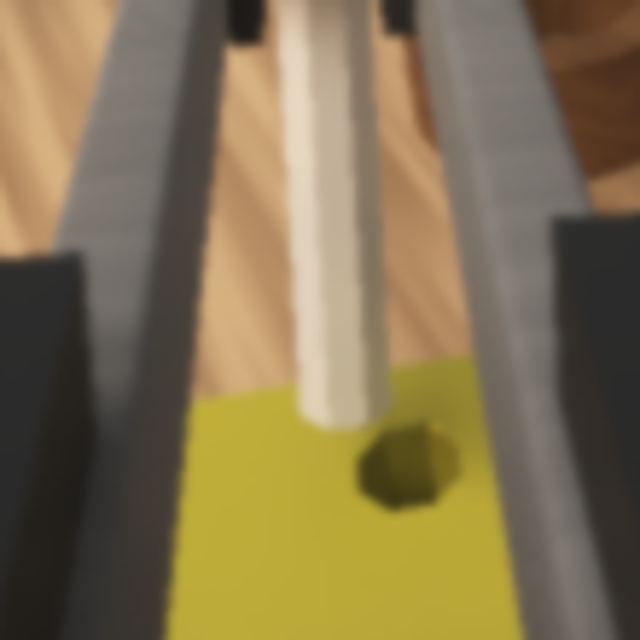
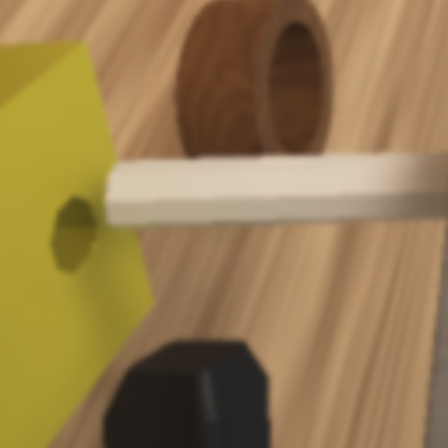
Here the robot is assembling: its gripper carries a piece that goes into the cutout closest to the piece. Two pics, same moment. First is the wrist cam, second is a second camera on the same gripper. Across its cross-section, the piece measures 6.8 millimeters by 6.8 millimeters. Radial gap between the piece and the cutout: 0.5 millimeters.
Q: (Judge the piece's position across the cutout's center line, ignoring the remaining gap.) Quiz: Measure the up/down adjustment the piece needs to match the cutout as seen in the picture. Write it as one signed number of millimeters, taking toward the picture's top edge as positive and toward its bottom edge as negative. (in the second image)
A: -4.2 mm
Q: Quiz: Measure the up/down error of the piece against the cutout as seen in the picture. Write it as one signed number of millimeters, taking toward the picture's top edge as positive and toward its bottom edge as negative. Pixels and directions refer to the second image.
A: +4.2 mm
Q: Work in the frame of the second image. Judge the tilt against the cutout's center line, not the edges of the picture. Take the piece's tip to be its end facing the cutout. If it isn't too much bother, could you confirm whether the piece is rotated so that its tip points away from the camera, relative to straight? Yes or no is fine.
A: No
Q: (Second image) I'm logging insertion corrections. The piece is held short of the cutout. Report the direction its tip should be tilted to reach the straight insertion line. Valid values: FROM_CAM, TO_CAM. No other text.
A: FROM_CAM
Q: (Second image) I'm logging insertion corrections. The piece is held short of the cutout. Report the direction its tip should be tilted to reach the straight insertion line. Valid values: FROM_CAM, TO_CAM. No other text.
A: FROM_CAM
